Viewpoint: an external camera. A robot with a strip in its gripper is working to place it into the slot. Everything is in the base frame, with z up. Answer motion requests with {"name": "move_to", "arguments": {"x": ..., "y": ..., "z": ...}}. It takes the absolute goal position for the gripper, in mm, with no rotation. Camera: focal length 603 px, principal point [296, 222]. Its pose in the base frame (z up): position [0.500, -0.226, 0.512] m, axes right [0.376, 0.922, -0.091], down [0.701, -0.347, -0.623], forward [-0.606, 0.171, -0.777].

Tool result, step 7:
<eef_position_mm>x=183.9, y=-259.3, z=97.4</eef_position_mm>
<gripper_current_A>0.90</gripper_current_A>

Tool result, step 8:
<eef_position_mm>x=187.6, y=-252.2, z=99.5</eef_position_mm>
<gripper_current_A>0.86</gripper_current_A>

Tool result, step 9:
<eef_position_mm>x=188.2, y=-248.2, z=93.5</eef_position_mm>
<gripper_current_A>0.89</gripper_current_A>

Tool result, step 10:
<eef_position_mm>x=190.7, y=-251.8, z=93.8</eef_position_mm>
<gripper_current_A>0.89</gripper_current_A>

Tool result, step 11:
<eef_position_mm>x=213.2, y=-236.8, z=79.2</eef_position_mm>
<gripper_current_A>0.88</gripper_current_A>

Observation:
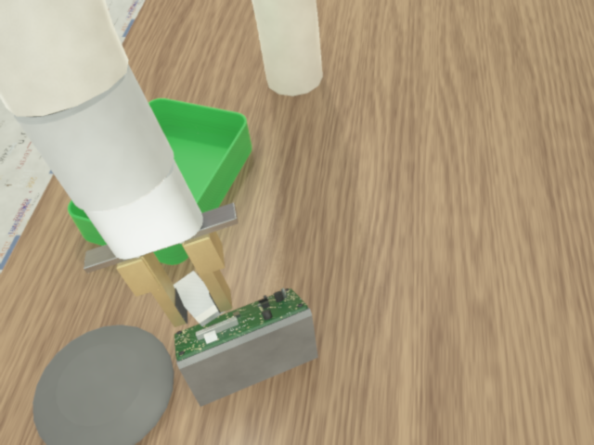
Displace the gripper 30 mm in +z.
{"name": "move_to", "arguments": {"x": 213.2, "y": -236.8, "z": 109.2}}
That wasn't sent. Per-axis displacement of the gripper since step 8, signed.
x=25.6, y=15.4, z=-20.3
